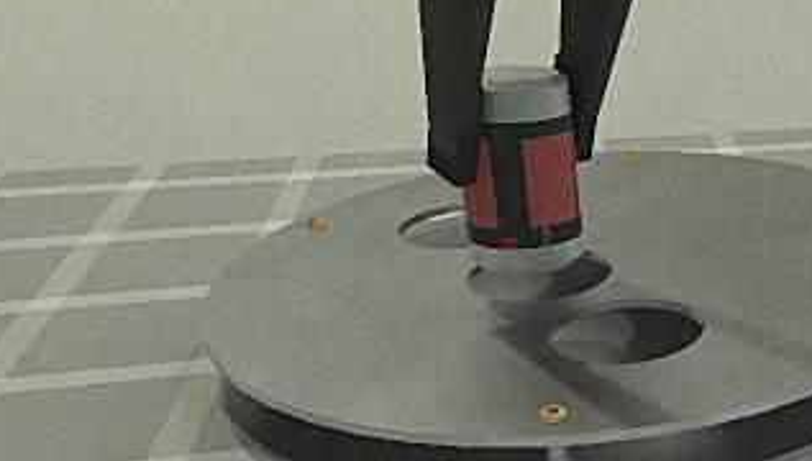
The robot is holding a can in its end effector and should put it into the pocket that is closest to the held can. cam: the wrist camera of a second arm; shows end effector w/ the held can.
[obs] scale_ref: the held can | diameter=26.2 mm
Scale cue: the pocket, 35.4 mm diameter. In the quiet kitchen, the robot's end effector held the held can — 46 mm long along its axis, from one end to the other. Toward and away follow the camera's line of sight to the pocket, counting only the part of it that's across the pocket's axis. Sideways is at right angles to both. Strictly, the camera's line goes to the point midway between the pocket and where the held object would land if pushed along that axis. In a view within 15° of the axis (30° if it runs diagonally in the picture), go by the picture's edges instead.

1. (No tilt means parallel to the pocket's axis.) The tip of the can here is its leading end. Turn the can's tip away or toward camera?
away
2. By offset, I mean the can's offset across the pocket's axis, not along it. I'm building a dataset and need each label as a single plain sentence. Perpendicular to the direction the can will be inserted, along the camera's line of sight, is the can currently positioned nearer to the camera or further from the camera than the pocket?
It is positioned nearer to the camera.
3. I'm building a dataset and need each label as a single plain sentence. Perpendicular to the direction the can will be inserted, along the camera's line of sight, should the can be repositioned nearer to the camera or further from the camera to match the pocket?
It should be repositioned further from the camera.
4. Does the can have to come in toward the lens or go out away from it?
out
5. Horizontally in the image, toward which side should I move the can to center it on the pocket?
The right.
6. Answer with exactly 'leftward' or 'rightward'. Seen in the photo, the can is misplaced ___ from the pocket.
leftward
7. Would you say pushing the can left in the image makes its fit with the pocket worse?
Yes
